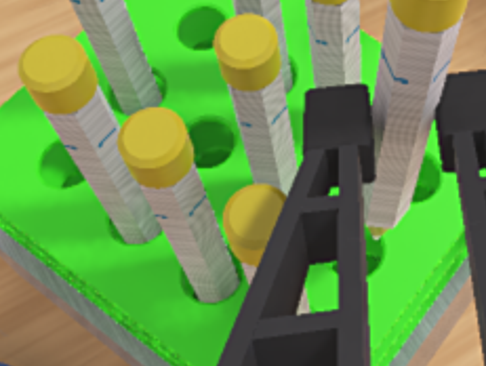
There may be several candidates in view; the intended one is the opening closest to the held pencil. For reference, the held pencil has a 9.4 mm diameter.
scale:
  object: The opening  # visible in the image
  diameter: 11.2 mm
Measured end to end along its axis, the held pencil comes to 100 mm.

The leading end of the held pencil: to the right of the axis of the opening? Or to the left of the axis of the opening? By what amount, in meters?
right, 0.0041 m

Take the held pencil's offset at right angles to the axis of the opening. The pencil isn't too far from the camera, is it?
No, it isn't.

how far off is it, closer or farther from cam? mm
closer, 0.9 mm

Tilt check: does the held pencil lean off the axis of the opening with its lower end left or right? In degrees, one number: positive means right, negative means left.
-4

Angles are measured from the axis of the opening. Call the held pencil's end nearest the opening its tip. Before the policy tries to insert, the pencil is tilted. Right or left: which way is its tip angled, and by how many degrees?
Left, 4 degrees

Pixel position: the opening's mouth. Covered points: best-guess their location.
(354, 250)

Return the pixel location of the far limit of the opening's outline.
(354, 223)

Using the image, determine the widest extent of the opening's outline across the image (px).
57 px

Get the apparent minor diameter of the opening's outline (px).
54 px

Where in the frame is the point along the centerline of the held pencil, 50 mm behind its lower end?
(398, 133)

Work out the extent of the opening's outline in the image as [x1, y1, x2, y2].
[326, 223, 382, 278]

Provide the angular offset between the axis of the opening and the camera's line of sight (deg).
17°

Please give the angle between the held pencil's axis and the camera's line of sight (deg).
18°

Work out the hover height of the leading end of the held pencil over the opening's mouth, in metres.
0.0106 m

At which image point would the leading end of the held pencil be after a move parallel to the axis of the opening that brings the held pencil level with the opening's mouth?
(375, 254)

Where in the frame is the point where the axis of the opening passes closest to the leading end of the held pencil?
(353, 234)
